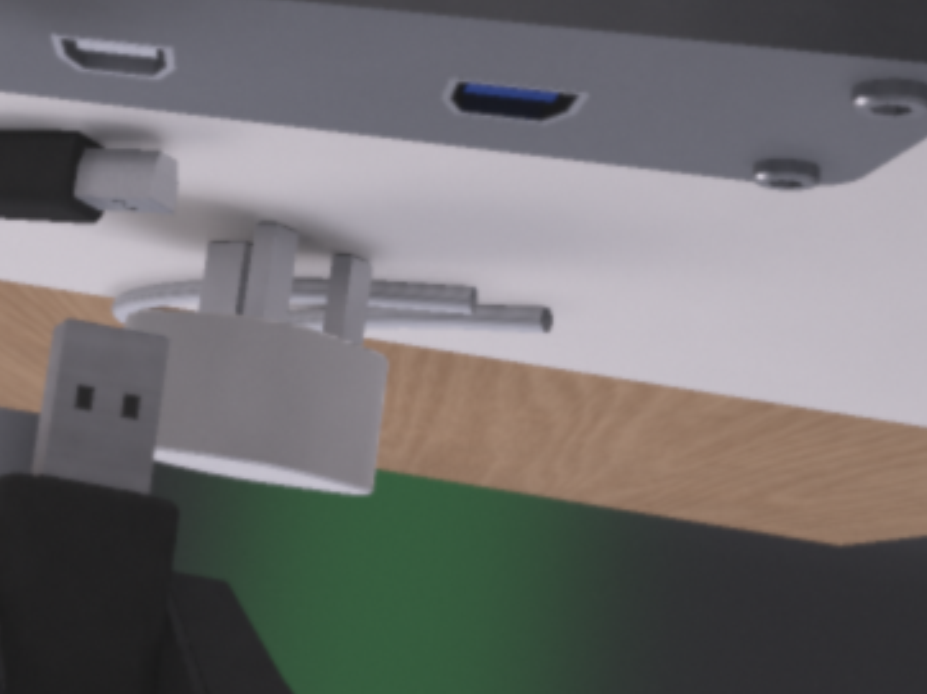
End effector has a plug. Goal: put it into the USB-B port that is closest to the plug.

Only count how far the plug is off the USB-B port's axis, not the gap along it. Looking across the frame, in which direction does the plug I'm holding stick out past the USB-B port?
To the right.
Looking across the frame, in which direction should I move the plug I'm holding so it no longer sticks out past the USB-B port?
To the left.
